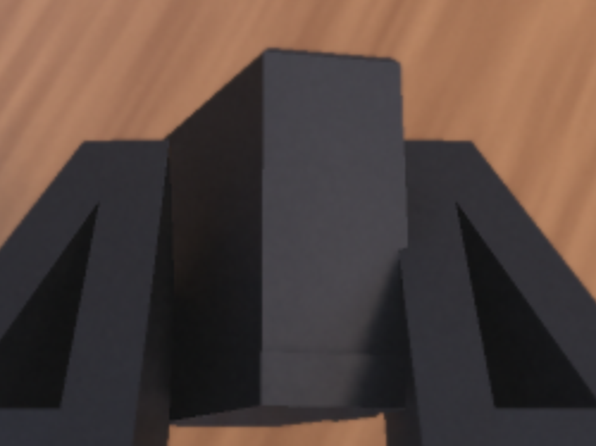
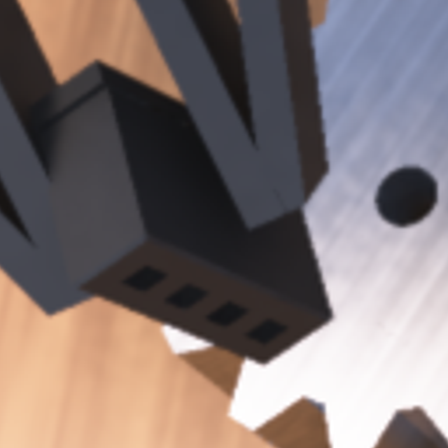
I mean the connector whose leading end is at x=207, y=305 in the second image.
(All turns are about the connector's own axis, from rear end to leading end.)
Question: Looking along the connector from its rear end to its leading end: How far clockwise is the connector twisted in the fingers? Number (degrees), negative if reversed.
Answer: 18
